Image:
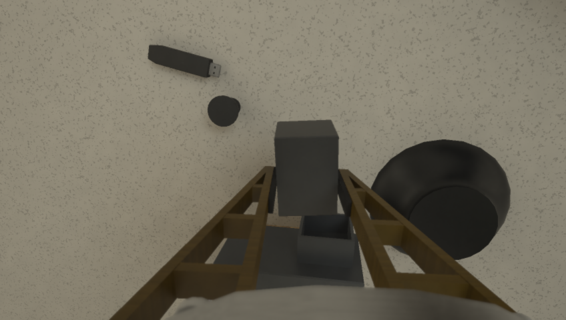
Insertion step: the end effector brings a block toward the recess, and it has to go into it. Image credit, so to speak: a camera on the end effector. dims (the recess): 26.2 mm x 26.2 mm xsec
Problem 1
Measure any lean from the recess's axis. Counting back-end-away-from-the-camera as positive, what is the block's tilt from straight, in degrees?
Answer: -3.4 degrees
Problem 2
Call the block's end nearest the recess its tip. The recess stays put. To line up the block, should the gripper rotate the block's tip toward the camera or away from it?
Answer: Rotate the tip 3.4° toward the camera.
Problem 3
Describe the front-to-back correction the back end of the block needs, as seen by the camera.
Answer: Leaning away from the camera
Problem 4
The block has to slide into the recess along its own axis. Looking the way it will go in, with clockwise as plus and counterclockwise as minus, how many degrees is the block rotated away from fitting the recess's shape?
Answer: -6.6°
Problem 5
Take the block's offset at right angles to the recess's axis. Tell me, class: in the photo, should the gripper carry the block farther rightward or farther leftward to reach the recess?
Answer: It should carry it farther rightward.
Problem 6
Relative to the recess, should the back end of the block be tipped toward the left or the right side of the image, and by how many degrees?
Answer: Toward the right side, 2.8 degrees
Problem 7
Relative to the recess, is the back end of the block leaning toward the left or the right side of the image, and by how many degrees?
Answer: Toward the left side, 2.8 degrees
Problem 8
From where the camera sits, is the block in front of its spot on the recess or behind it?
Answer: in front
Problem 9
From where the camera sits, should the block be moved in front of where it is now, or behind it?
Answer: behind
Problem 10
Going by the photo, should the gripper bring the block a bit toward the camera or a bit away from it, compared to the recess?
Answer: A bit away from the camera, 25.2 mm.
